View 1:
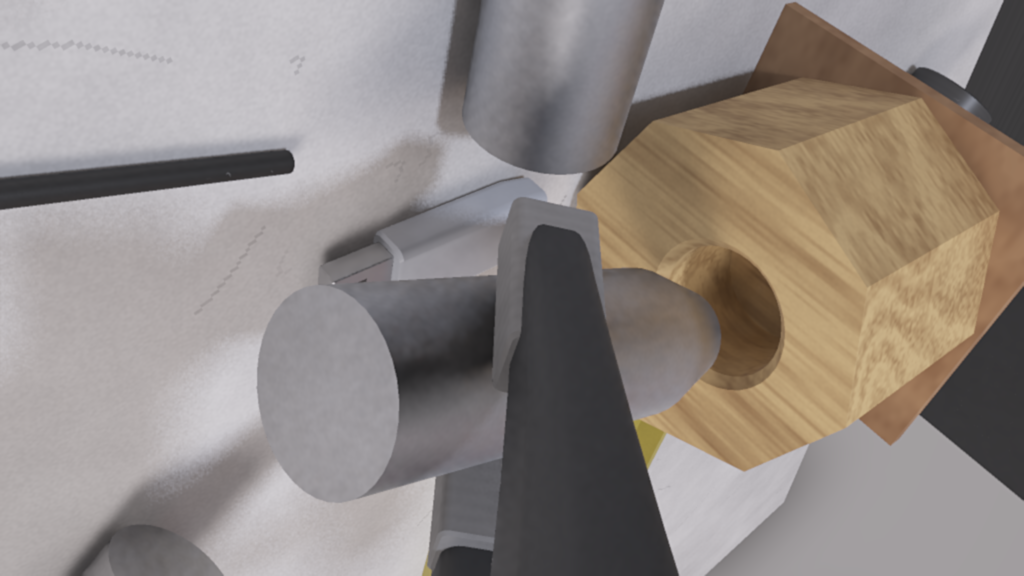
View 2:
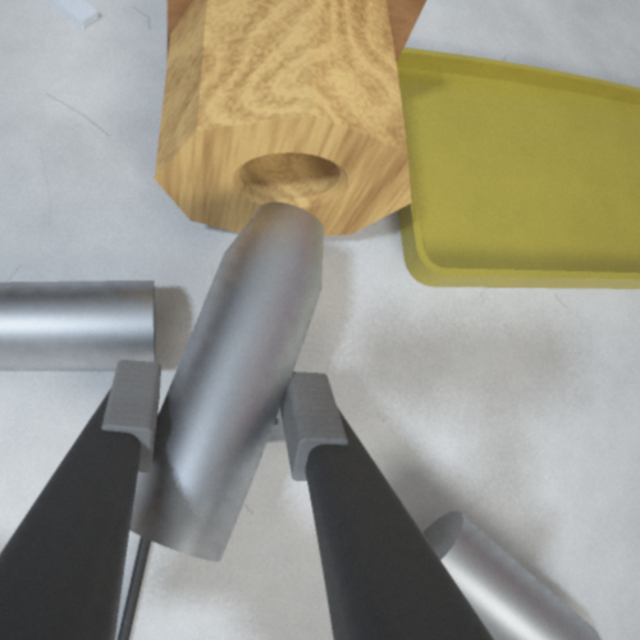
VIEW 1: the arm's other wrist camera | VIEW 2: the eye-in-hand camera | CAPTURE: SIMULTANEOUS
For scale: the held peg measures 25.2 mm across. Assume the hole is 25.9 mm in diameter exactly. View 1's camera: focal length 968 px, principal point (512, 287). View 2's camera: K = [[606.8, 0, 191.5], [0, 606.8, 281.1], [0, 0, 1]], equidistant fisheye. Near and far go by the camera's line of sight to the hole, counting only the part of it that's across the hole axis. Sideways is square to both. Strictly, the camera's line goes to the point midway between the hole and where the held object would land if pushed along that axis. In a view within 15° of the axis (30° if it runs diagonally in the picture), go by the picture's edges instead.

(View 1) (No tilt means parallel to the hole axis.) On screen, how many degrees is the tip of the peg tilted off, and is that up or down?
9°, down
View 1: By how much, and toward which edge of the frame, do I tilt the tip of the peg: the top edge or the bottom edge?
9° toward the top edge
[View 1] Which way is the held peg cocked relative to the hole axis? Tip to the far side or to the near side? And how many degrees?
15 degrees to the far side
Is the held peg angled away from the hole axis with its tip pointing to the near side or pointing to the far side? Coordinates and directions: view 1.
far side
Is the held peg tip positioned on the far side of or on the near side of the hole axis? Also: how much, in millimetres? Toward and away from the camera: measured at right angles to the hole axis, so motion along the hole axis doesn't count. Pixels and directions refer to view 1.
0.4 mm to the far side
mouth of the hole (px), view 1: (715, 315)
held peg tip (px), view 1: (678, 334)
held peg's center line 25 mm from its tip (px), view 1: (600, 347)
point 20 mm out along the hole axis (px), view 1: (645, 351)
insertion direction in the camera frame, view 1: [0.73, -0.29, 0.62]
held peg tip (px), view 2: (291, 220)
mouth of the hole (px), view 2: (290, 182)
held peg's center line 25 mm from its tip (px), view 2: (258, 311)
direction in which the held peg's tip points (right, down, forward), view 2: [0.37, -0.88, 0.29]
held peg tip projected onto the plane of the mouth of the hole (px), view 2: (291, 183)
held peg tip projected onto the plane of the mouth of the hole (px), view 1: (713, 316)
